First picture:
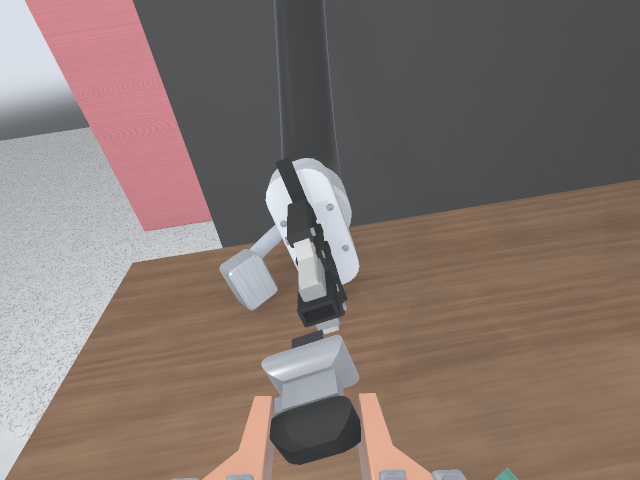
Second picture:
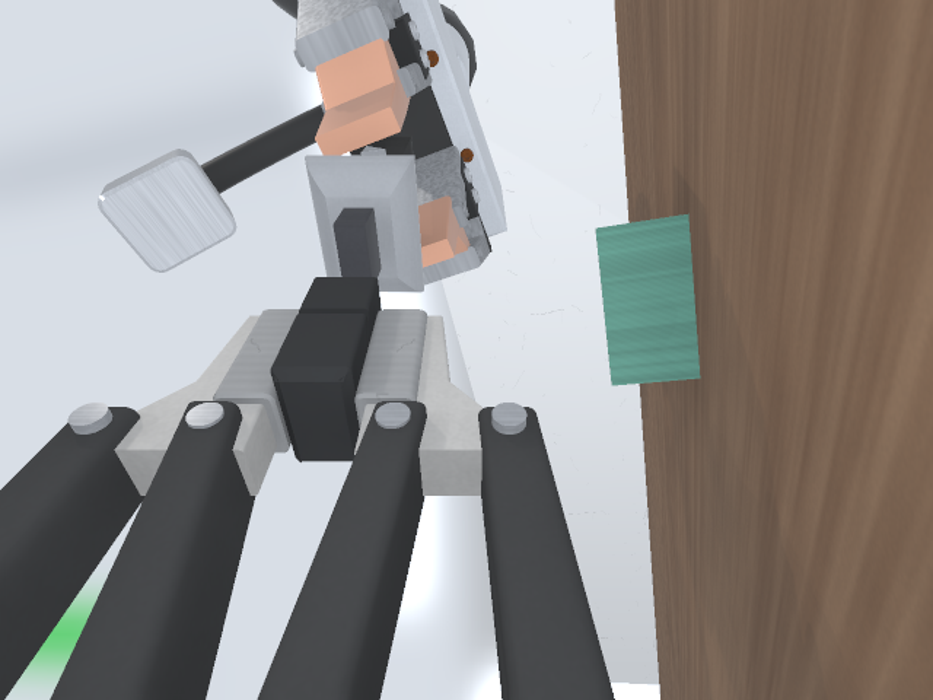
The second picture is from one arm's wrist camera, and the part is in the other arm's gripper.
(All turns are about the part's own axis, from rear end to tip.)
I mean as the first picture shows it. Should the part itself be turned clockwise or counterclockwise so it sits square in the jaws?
clockwise
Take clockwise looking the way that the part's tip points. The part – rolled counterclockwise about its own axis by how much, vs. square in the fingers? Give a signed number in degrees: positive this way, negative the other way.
19.2
